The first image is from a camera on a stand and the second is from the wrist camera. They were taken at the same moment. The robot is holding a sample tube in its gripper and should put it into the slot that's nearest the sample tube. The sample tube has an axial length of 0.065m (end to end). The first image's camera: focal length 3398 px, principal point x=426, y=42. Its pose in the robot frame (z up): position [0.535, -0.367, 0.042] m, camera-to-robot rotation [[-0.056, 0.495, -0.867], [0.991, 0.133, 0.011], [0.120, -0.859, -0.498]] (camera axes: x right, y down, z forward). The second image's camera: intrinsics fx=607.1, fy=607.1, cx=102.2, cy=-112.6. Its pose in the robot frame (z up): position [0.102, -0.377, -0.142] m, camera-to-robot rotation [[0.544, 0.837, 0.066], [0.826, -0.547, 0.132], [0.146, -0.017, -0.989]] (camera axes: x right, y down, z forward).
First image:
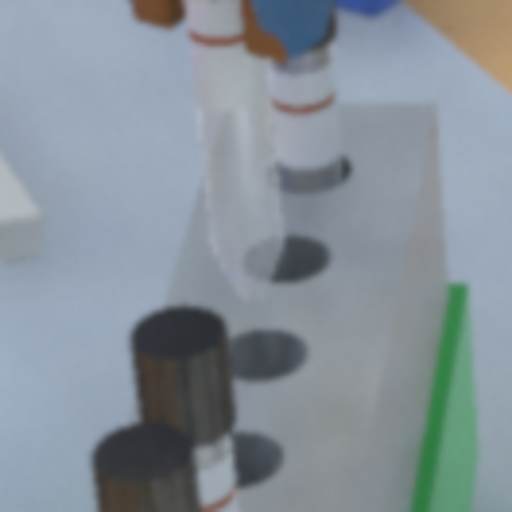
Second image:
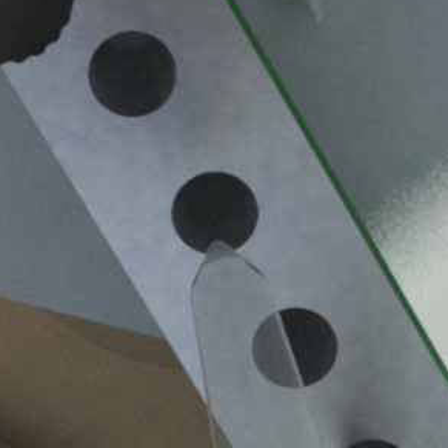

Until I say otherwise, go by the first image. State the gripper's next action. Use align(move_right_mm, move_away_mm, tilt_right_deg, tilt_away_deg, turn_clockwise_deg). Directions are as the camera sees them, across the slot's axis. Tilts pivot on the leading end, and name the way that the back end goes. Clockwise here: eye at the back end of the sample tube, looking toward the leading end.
align(0.4, -1.1, 0, -1, 0)

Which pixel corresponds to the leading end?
x=253, y=299

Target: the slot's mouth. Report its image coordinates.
x=262, y=355

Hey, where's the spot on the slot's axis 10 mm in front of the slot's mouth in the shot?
x=256, y=293

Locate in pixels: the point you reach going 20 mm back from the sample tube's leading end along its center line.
x=240, y=171

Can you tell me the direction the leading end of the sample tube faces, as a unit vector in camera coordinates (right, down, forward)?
[0.07, 0.88, 0.47]

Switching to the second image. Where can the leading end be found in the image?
x=218, y=248

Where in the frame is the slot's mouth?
x=214, y=213

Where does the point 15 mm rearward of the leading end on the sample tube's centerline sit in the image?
x=241, y=340

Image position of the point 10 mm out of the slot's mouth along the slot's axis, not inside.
x=228, y=260

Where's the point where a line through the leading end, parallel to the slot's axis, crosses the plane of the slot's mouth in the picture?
x=207, y=210

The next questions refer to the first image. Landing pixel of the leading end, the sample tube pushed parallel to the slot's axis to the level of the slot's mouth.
x=258, y=351
